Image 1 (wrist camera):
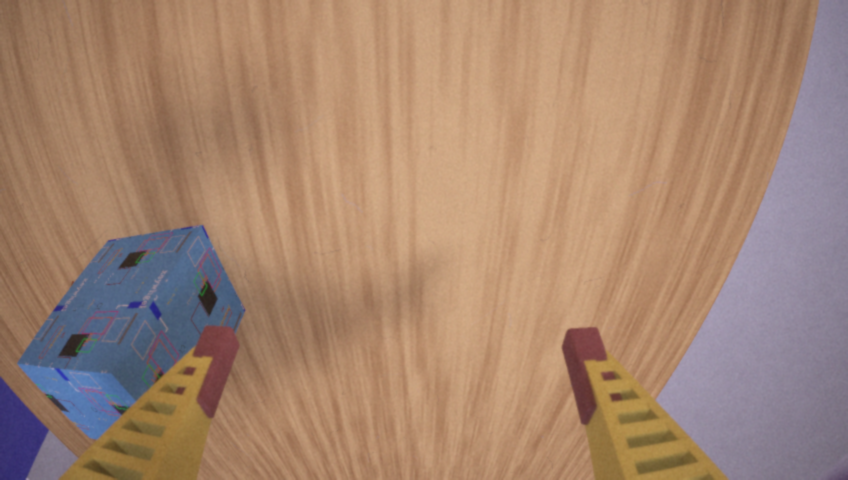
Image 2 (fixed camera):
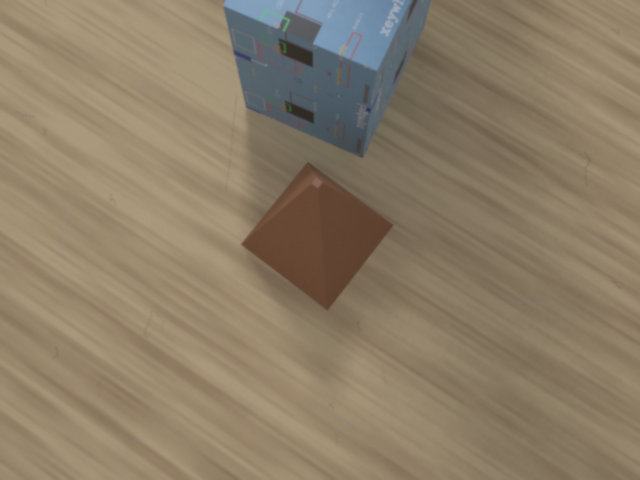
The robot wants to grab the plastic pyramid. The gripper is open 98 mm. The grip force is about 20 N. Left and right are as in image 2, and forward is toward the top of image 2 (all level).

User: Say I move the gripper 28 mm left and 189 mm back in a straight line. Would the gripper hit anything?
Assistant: Yes
